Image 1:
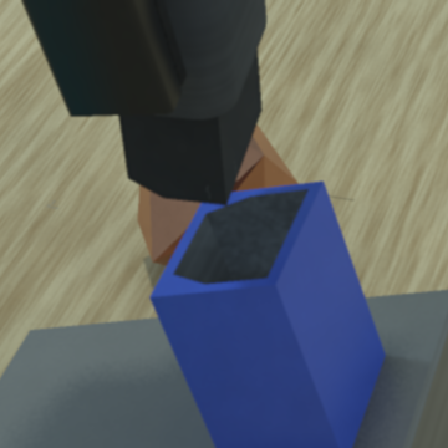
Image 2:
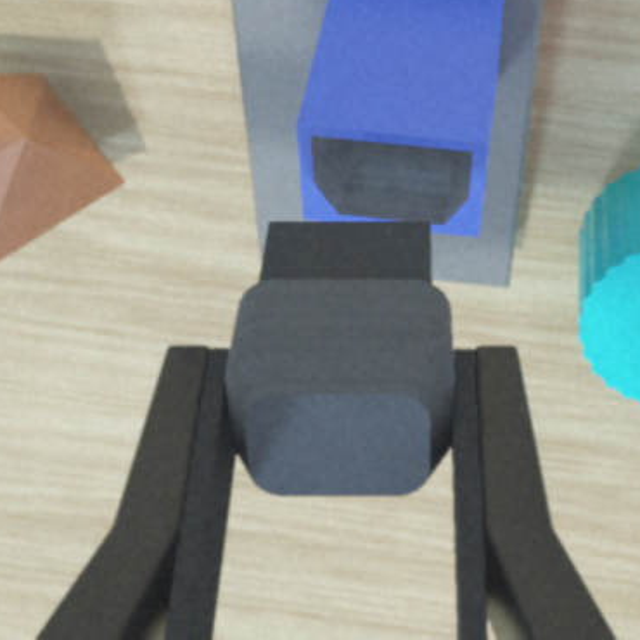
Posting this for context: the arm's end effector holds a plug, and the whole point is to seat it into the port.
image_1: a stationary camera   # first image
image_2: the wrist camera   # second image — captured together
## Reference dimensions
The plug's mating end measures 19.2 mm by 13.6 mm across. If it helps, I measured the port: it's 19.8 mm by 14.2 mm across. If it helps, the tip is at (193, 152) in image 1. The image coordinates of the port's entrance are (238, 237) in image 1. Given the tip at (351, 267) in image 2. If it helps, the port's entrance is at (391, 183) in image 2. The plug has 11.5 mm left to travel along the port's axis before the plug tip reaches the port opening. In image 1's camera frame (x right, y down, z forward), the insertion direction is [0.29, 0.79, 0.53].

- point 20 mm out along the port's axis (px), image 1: (186, 105)
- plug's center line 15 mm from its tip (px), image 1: (183, 56)
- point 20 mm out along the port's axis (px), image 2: (368, 309)
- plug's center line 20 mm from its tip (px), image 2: (343, 370)
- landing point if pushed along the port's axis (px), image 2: (364, 198)
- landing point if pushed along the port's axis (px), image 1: (223, 225)
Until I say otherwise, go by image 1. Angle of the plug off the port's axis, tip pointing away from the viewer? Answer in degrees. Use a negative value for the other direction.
14
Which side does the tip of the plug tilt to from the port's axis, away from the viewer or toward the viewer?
away
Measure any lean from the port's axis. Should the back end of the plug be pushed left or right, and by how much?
Left, 12°
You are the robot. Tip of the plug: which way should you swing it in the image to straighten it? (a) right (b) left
a
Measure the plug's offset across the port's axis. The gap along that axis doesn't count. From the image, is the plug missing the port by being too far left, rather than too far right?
Yes
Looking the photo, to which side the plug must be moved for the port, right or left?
Right
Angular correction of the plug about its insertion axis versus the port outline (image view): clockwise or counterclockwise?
clockwise
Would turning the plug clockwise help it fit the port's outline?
Yes.
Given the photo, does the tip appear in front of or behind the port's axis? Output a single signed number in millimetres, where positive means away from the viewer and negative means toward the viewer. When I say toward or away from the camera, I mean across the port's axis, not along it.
4.6
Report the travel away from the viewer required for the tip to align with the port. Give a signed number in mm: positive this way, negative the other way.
-4.6
